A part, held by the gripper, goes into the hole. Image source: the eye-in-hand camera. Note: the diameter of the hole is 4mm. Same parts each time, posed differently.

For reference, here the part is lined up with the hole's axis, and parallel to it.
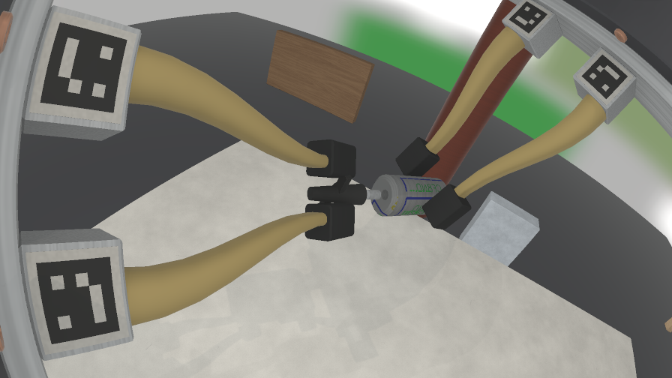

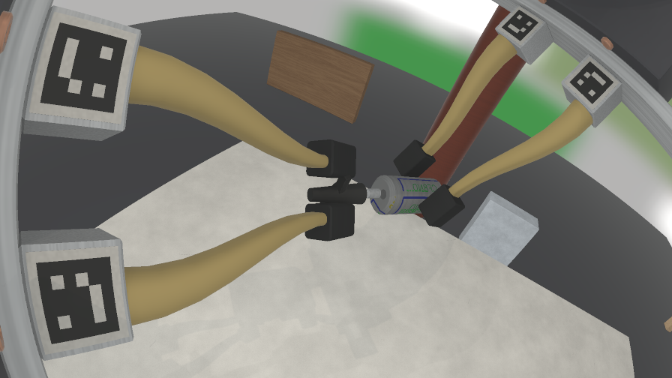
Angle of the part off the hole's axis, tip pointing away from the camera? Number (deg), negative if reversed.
0
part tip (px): [378, 193]
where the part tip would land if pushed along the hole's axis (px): [393, 193]

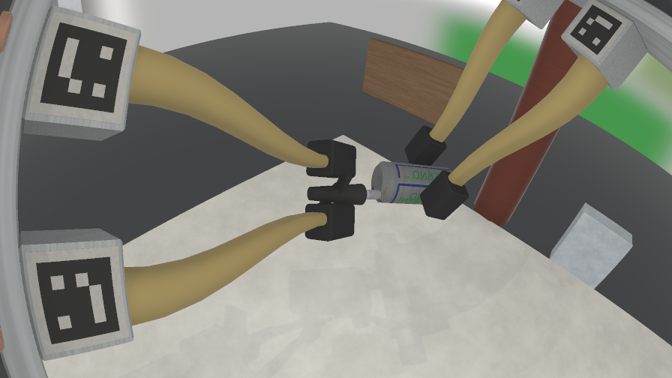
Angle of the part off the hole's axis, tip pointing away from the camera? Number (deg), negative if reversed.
19
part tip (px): [378, 194]
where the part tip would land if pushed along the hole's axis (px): [381, 194]

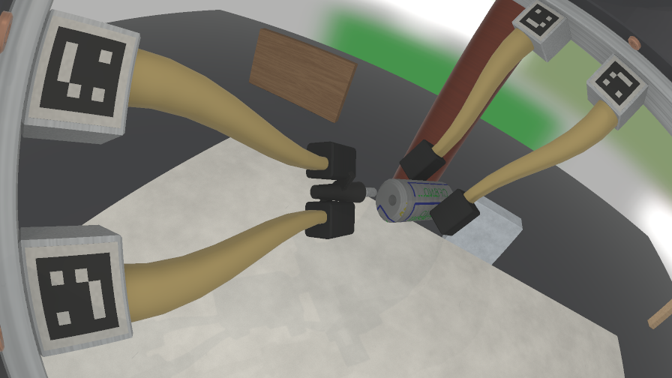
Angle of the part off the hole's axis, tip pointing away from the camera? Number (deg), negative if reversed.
7
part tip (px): [373, 192]
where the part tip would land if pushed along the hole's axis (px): [375, 192]

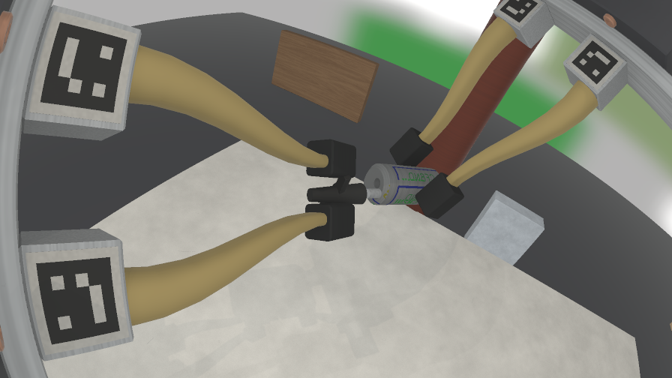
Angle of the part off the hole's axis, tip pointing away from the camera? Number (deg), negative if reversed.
0
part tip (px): [378, 193]
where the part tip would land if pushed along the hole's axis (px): [381, 193]

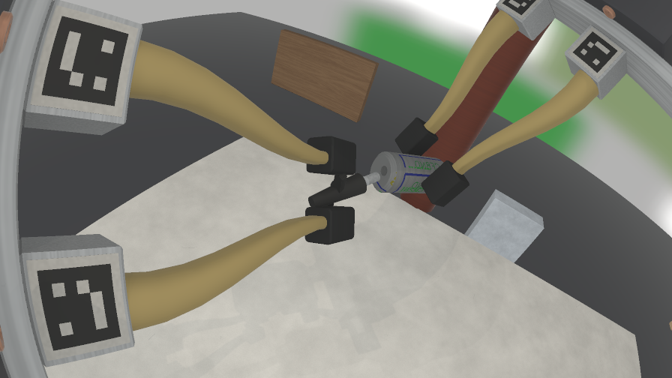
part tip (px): [377, 176]
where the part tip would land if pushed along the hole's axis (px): [388, 176]

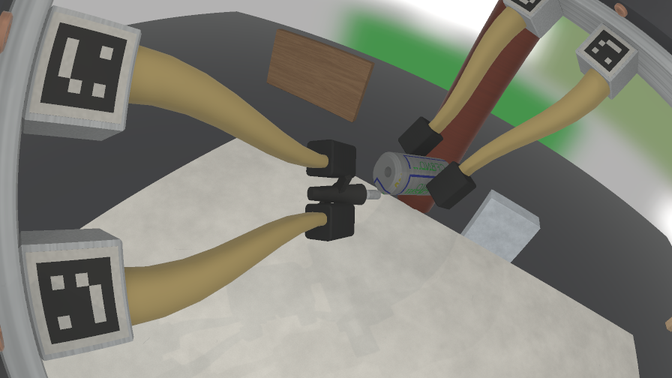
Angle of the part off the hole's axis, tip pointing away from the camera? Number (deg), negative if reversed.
0
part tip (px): [378, 194]
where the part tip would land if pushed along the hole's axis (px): [382, 194]
